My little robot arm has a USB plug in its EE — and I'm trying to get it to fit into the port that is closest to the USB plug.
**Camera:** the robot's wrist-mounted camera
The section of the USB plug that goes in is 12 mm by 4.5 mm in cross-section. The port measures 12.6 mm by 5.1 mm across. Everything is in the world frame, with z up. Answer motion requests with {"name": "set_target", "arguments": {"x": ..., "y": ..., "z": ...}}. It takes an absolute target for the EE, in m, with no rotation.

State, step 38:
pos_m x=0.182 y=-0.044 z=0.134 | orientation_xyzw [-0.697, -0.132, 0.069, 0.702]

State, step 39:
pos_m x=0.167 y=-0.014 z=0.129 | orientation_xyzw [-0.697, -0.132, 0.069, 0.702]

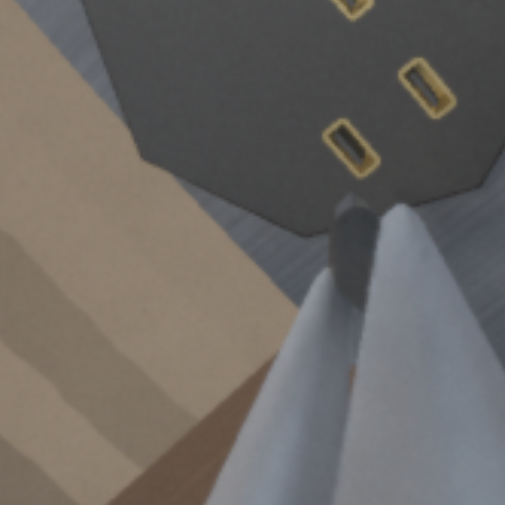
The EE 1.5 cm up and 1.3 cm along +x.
{"name": "set_target", "arguments": {"x": 0.180, "y": -0.014, "z": 0.144}}
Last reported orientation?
[-0.697, -0.132, 0.069, 0.702]
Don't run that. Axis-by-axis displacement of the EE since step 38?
x=-0.015 y=0.030 z=-0.005
